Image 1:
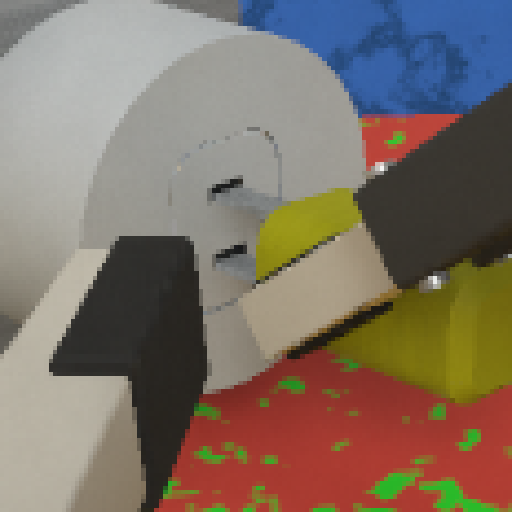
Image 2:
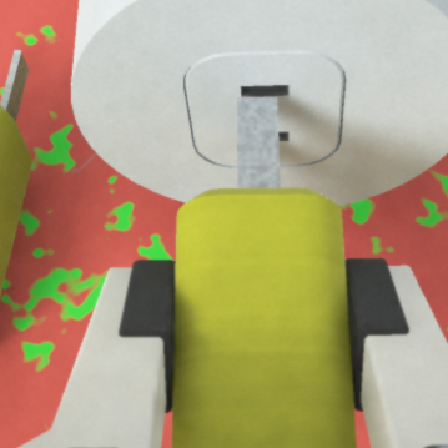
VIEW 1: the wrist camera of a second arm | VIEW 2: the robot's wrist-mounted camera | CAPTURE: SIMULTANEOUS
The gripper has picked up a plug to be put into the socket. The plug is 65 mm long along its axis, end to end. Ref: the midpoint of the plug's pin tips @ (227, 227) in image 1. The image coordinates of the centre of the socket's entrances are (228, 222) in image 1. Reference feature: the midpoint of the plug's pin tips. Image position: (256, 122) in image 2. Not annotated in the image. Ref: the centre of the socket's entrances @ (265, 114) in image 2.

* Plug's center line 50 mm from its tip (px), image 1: (442, 306)
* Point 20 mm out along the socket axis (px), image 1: (308, 252)
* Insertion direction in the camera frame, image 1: [-0.80, -0.28, 0.54]
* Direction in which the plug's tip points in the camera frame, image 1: [-0.80, -0.27, 0.53]
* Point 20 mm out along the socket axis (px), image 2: (267, 220)
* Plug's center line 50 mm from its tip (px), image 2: (262, 412)
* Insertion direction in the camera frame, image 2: [0.00, -0.90, 0.43]
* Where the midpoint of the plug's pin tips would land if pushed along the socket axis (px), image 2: (256, 115)
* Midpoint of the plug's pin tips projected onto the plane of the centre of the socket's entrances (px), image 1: (221, 225)
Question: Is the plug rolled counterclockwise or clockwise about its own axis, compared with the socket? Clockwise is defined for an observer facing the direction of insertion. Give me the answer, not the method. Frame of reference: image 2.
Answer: Clockwise
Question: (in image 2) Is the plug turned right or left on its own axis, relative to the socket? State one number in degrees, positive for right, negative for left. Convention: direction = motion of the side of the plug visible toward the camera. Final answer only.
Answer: 3
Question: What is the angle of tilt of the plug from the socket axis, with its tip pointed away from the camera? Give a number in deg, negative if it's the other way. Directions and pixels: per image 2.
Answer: 0
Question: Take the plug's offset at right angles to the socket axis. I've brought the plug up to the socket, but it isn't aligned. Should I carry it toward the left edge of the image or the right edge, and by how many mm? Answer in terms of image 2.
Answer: The right edge, 1.5 mm
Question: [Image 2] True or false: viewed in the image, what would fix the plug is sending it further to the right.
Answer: True
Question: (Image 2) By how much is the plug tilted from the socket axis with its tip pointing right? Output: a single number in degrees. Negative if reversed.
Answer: -1
